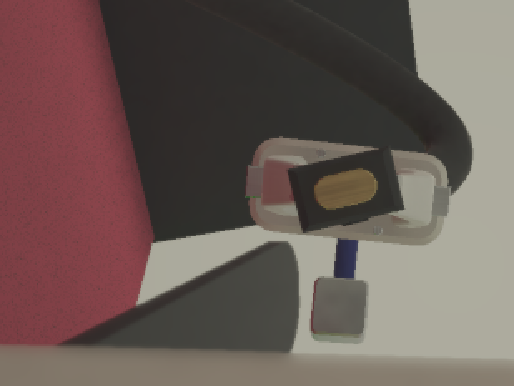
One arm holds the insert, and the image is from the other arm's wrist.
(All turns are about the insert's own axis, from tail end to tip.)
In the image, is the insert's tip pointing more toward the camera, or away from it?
Toward
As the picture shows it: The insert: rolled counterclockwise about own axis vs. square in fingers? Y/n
Yes
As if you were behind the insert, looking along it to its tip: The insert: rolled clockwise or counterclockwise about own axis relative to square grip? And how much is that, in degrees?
19 degrees clockwise
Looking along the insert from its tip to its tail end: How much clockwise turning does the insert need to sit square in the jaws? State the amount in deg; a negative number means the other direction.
19
